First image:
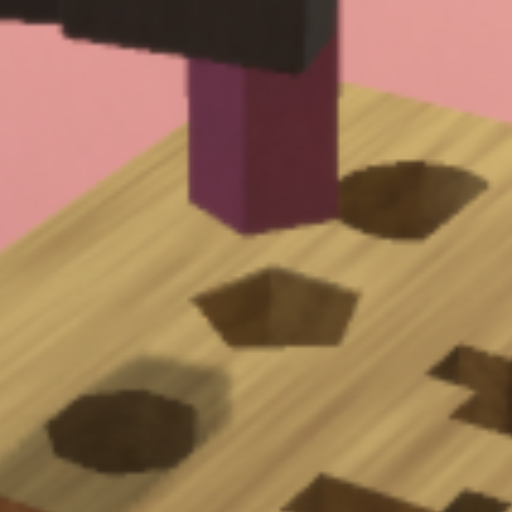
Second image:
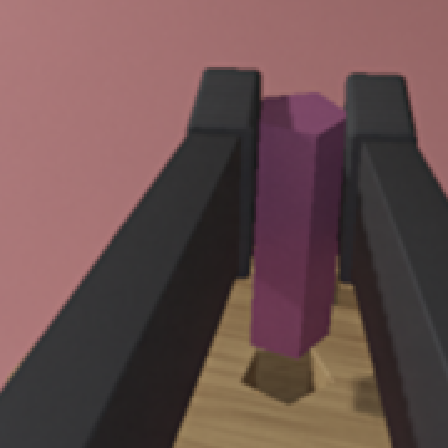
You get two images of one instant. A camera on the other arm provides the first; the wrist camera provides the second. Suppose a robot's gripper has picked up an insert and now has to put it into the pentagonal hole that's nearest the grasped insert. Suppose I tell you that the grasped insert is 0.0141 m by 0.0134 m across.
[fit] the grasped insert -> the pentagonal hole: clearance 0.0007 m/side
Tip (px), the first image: [270, 200]
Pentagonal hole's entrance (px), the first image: [278, 309]
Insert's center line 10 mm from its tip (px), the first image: [270, 97]
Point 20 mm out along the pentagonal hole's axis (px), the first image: [286, 109]
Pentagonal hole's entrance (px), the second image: [286, 372]
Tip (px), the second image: [286, 331]
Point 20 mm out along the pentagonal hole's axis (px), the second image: [292, 283]
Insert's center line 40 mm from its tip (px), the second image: [300, 128]
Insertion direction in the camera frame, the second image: [0.00, 0.94, 0.35]
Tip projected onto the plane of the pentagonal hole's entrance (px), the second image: [283, 377]
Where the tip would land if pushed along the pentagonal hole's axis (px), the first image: [266, 304]
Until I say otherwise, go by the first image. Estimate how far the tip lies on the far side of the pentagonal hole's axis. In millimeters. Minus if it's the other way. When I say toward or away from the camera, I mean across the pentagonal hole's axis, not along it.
0.9
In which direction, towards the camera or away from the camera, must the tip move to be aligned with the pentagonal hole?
Towards
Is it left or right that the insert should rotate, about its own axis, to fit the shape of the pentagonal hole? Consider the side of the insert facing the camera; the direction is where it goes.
Left
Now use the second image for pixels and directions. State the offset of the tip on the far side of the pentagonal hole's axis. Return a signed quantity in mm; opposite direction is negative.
-1.4
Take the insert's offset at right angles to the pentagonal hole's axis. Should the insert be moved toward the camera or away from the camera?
away from the camera
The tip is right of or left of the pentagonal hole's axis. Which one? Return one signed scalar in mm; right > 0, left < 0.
-0.5
